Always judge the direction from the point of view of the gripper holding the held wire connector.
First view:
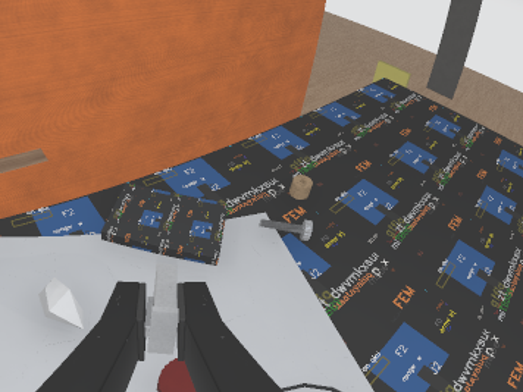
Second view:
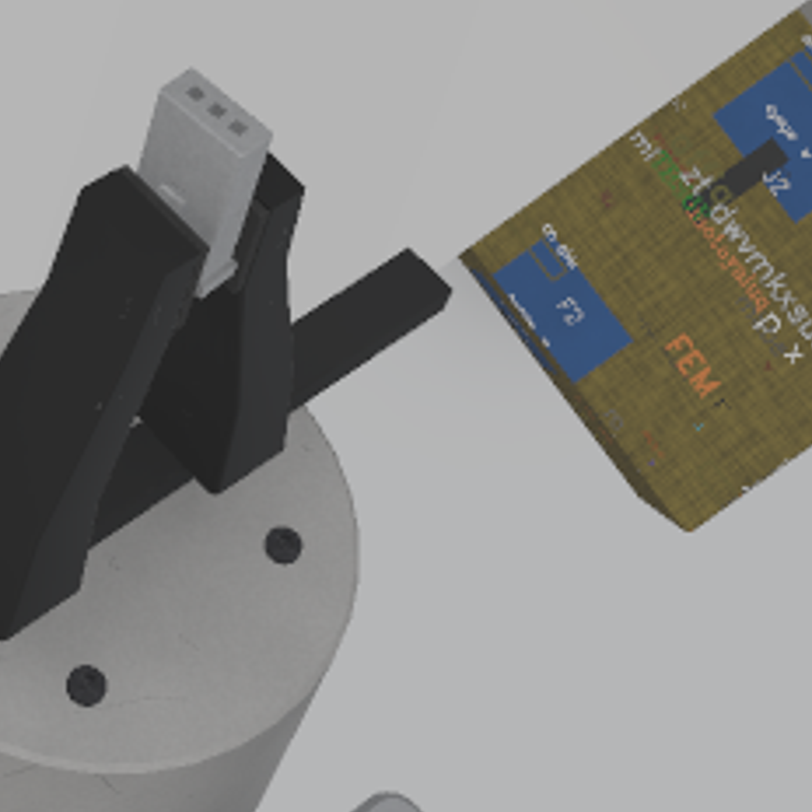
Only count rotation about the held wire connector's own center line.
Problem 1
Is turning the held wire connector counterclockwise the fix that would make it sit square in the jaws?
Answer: Yes
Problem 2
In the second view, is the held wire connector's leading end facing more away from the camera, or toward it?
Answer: Toward
